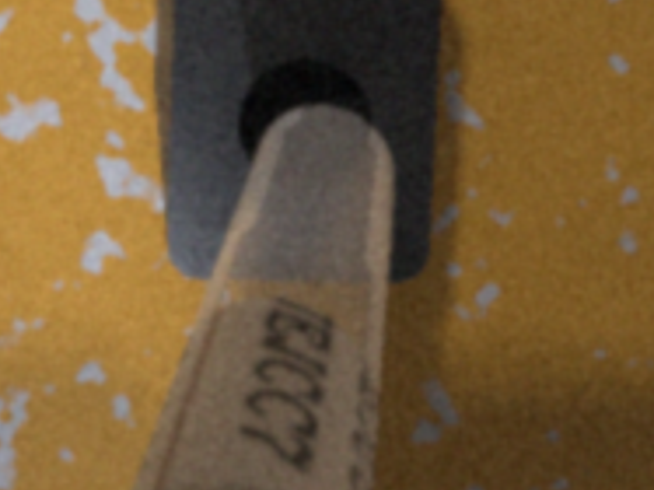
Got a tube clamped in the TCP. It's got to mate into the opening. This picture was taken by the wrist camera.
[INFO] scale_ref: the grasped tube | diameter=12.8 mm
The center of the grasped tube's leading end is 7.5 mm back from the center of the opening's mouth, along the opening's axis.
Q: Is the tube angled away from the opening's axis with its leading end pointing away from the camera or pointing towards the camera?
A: Away
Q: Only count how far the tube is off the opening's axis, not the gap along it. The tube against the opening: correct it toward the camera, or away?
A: toward the camera
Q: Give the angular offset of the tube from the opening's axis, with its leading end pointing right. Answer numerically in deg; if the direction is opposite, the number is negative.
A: +11.1
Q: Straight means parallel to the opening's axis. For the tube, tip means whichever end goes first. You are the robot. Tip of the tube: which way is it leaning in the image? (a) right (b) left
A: a
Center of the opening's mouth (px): (305, 124)
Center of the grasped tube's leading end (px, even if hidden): (325, 169)
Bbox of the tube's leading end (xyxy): [264, 109, 387, 230]
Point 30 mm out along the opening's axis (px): (359, 280)
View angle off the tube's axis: 20.3 deg
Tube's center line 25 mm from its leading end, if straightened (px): (376, 313)
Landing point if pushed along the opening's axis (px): (313, 137)
